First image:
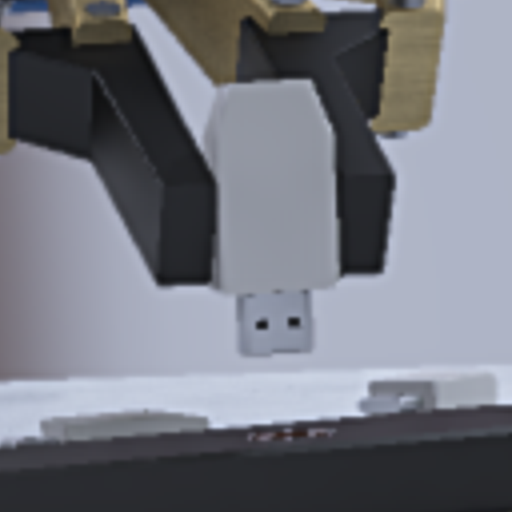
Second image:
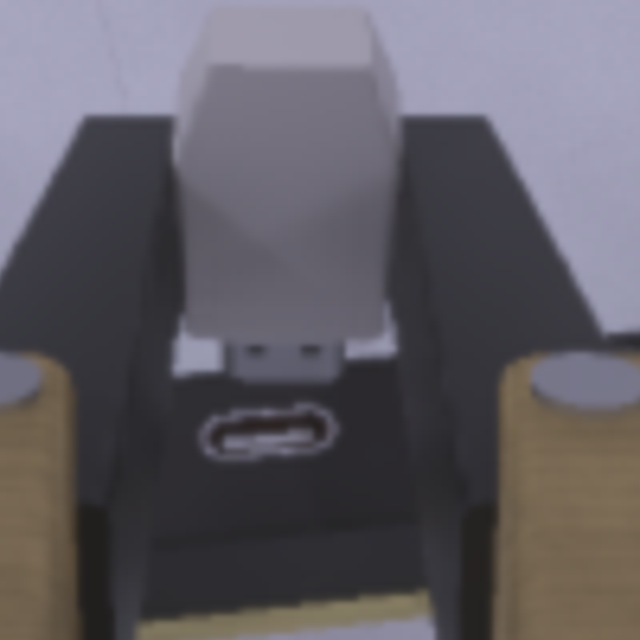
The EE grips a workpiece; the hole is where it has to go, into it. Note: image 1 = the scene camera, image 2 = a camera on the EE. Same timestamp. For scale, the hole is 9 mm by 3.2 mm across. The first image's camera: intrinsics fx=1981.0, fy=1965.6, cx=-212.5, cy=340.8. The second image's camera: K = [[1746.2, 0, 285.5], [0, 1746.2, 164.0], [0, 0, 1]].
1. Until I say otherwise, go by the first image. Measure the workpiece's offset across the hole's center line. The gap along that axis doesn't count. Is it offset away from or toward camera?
Away
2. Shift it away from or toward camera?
Toward
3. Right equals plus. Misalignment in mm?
-1 mm
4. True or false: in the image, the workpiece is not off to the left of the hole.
False
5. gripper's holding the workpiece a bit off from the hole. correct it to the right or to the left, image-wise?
to the right
